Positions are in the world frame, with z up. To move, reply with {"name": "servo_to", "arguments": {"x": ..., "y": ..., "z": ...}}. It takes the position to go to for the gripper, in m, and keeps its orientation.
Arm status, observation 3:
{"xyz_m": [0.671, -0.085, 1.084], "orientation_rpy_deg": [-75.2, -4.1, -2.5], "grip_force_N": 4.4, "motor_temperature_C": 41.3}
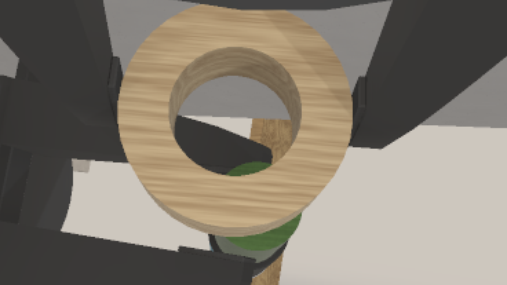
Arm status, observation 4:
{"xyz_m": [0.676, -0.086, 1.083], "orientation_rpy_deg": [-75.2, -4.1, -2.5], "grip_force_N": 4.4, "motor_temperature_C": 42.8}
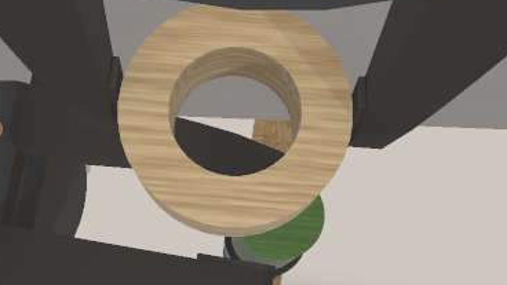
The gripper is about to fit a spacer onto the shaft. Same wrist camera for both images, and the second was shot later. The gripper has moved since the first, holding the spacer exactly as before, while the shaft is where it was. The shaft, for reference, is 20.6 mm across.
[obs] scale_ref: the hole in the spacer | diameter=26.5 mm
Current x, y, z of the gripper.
[0.676, -0.086, 1.083]
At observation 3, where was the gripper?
[0.671, -0.085, 1.084]
